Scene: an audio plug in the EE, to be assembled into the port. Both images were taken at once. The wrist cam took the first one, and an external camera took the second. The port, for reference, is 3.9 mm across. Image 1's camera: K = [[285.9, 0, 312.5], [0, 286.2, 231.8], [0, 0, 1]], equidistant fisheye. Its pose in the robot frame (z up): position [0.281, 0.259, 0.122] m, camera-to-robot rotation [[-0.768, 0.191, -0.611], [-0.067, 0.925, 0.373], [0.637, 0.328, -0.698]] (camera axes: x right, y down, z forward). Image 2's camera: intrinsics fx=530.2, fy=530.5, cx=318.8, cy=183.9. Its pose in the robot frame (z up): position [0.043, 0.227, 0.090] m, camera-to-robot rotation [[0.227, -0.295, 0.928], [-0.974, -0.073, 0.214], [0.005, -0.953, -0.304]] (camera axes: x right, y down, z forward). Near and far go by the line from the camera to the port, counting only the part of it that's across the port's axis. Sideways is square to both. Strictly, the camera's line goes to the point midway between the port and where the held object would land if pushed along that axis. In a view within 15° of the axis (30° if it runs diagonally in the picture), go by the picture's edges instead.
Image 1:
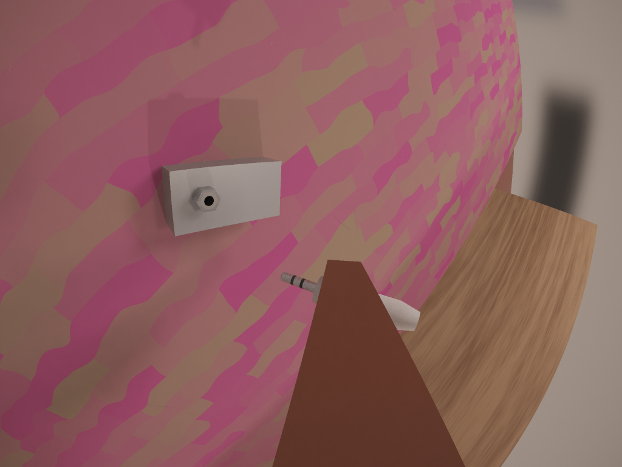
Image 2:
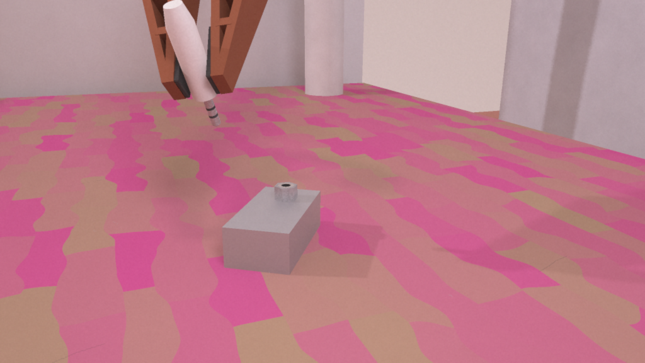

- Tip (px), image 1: (282, 275)
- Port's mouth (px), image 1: (209, 200)
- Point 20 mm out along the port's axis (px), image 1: (230, 216)
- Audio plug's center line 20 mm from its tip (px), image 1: (334, 294)
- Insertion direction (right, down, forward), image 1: [-0.64, -0.33, 0.70]
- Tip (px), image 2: (216, 124)
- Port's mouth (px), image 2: (285, 185)
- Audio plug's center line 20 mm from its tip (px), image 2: (200, 80)
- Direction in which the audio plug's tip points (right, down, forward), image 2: [0.16, 0.72, 0.67]
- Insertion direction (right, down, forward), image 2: [0.00, 0.95, 0.30]
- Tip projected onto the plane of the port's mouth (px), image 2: (220, 192)
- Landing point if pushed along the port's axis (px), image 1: (246, 247)
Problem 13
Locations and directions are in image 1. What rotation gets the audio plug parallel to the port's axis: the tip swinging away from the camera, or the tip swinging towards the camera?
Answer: Away
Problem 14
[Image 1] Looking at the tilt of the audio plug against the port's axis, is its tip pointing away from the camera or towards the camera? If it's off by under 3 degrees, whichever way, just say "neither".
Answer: Towards
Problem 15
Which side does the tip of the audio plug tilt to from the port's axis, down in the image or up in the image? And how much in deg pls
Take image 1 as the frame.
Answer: 15 degrees down
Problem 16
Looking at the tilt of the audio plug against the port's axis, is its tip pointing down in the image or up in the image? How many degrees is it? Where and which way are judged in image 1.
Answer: 15 degrees down
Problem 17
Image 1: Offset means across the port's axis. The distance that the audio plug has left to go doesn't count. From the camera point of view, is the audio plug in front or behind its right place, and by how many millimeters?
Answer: Behind, 26.9 mm
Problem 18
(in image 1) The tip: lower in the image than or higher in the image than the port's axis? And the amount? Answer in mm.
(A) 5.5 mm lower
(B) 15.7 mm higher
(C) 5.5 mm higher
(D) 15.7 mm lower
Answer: A
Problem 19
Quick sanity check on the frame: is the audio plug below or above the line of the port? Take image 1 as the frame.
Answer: Below
